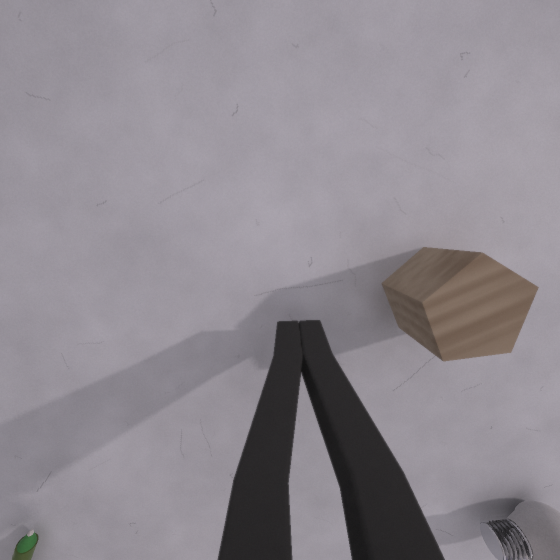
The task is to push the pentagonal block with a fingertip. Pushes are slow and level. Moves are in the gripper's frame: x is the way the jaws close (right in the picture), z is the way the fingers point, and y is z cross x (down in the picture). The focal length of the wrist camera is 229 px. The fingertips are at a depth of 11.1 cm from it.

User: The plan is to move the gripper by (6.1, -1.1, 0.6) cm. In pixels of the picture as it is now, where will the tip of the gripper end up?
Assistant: (424, 303)

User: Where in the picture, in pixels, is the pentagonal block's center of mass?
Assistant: (447, 300)

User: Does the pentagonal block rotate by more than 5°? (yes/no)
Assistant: no
